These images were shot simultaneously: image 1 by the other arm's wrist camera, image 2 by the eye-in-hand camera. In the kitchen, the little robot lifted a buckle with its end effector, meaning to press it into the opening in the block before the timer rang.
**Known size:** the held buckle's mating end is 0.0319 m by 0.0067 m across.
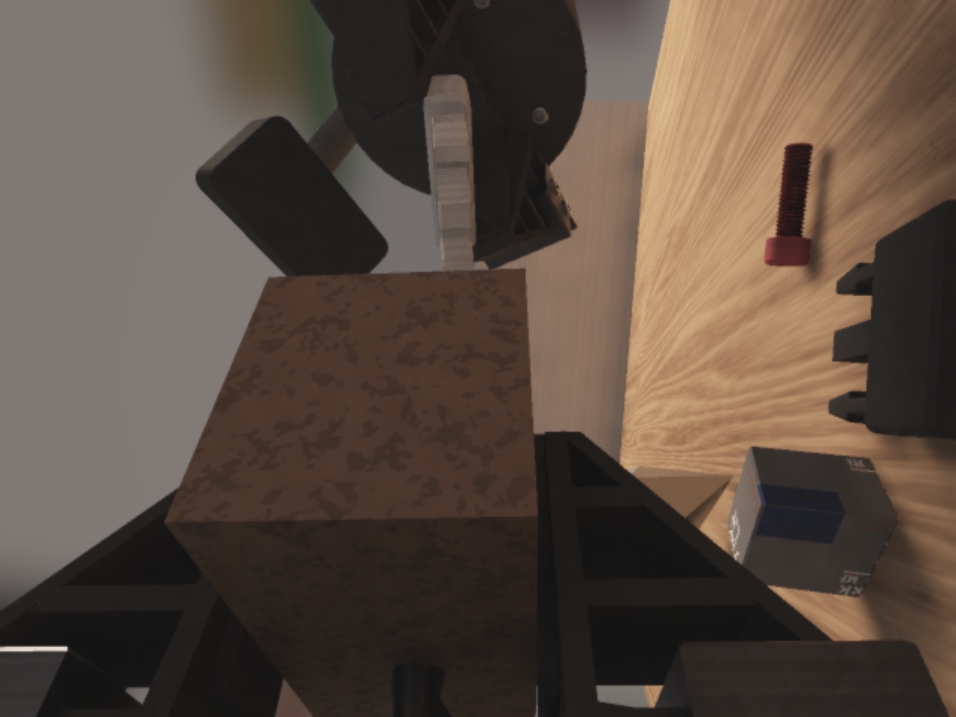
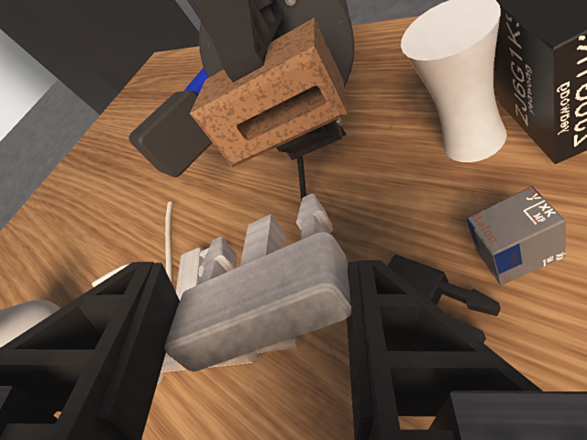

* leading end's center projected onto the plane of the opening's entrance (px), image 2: (281, 112)
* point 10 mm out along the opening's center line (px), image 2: (278, 129)
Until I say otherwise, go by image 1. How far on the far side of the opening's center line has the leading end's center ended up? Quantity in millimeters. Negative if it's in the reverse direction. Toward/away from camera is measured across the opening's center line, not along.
+0.9
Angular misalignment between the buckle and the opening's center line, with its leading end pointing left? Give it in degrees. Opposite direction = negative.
-5
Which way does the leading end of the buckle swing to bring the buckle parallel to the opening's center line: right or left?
left
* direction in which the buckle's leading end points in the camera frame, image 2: [0.02, -0.60, 0.80]
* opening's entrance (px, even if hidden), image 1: (438, 435)
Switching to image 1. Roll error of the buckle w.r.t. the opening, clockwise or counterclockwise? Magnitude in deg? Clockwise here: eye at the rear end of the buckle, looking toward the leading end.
2° counterclockwise
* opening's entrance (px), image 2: (279, 114)
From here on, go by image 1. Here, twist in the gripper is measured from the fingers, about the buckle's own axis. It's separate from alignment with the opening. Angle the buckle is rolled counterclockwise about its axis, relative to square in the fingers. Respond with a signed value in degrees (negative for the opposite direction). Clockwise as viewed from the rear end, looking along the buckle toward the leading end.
+28
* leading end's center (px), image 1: (455, 215)
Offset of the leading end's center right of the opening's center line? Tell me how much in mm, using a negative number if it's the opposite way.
-0.4
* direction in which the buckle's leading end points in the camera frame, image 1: [0.09, 0.65, -0.75]
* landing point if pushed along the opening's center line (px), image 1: (435, 439)
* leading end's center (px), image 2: (267, 228)
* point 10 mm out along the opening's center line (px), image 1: (443, 382)
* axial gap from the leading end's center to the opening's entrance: 57.1 mm
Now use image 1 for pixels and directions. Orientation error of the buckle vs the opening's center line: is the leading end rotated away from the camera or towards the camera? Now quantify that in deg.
5° towards
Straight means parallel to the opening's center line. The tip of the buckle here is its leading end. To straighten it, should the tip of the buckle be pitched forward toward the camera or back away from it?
The tip should be pitched back away from the camera.
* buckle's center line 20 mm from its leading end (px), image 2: (259, 289)
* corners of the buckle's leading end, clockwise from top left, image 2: (211, 241), (313, 192), (327, 214), (227, 259)
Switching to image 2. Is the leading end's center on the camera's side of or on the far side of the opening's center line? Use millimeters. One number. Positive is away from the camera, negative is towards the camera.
-0.9
